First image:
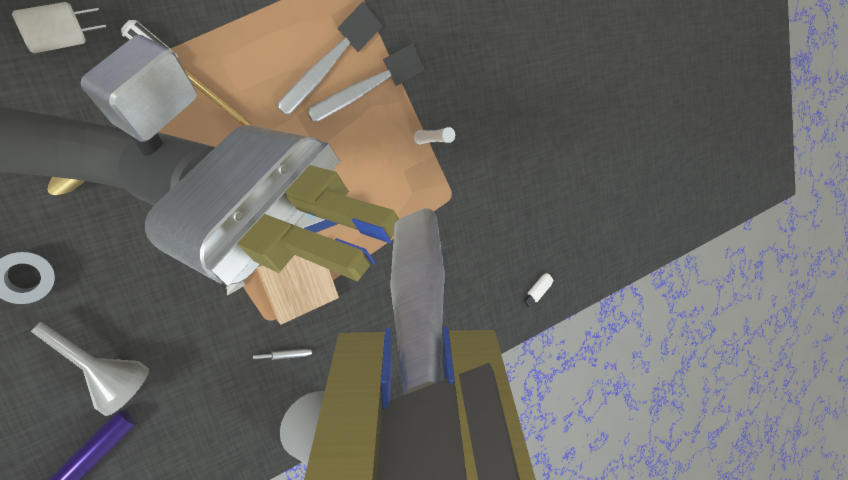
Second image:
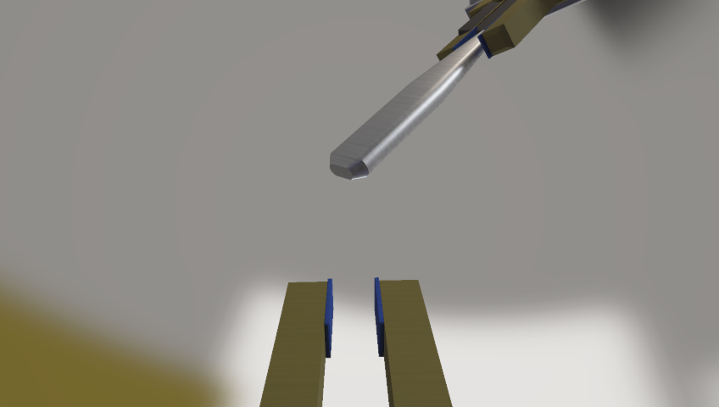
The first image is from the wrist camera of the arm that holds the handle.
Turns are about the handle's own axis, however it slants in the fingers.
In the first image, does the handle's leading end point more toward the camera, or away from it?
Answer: Away
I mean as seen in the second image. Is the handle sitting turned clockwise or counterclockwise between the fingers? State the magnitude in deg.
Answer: 24° clockwise
